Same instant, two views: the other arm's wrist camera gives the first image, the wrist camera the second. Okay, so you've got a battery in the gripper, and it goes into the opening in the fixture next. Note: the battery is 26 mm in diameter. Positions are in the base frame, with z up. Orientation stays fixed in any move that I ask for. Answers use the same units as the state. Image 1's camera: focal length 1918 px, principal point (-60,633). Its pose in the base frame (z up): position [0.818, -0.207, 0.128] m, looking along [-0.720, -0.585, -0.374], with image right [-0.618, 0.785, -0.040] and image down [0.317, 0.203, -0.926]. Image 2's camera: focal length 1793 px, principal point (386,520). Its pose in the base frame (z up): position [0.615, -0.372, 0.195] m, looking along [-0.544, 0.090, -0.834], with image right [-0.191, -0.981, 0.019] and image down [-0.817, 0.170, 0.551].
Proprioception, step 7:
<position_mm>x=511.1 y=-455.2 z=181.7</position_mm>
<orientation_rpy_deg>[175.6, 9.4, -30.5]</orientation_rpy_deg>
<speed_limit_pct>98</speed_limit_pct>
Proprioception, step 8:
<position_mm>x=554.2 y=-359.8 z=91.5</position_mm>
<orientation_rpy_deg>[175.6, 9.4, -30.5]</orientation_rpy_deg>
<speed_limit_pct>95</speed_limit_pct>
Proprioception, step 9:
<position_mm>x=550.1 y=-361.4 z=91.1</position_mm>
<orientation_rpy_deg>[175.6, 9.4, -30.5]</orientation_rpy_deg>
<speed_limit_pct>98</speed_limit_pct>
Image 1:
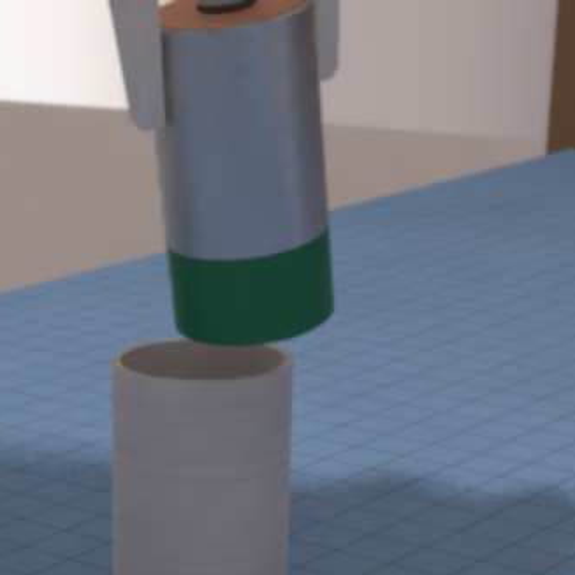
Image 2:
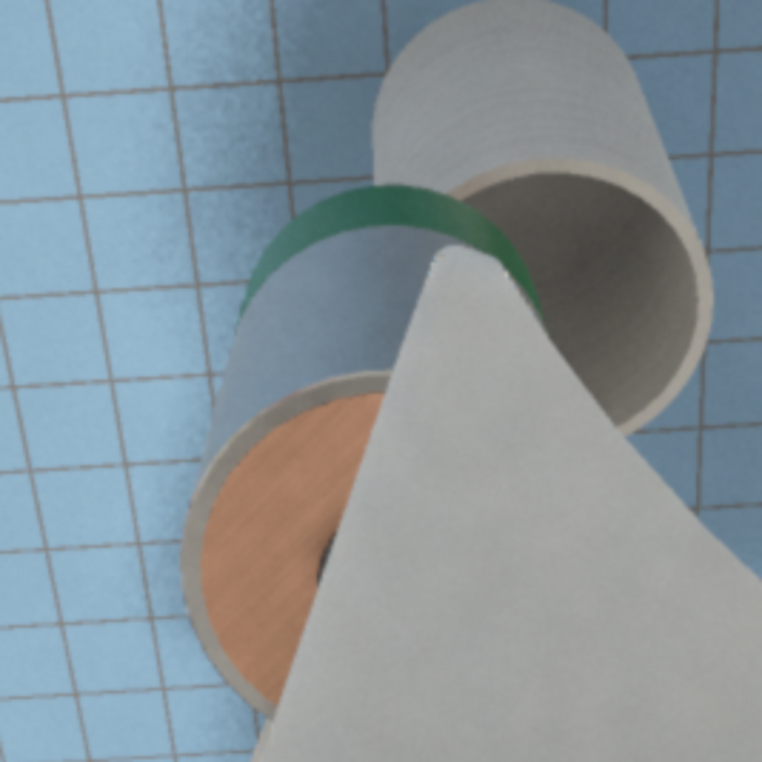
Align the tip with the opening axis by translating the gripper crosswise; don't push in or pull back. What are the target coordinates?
x=543.6 y=-375.0 z=91.1
